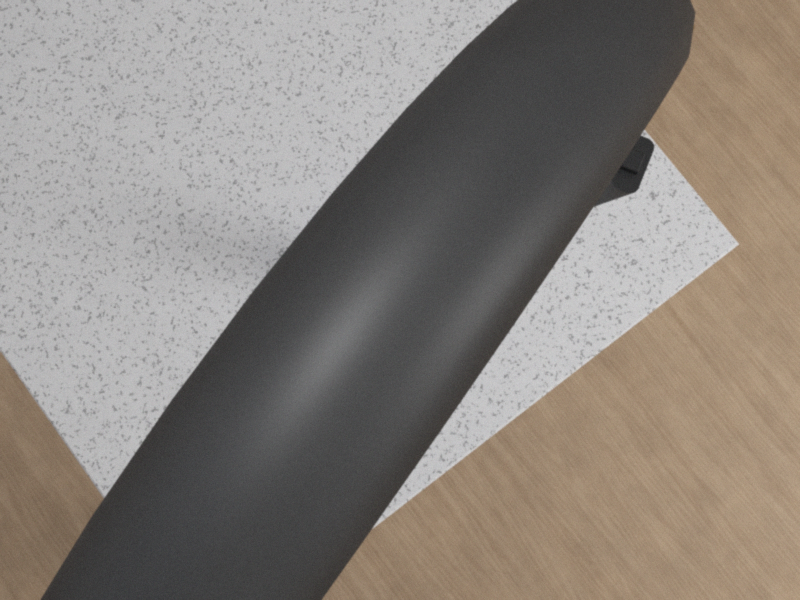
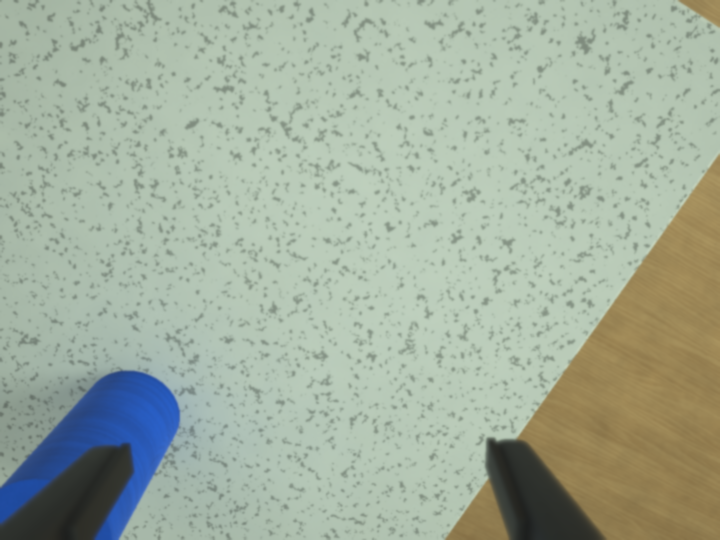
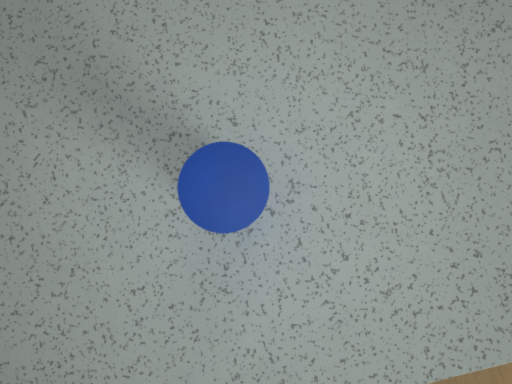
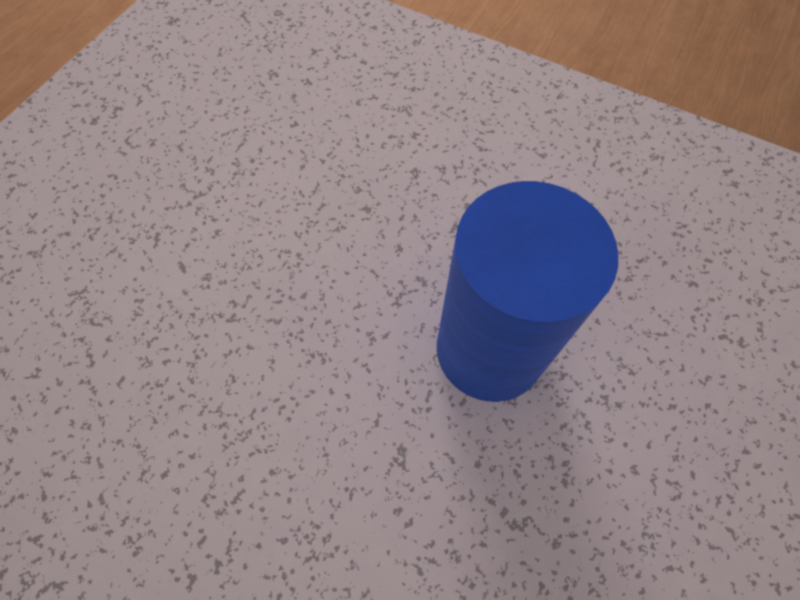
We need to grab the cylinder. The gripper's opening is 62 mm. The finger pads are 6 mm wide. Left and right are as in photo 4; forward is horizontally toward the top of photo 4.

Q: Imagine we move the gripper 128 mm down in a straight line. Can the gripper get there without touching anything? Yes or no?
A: Yes
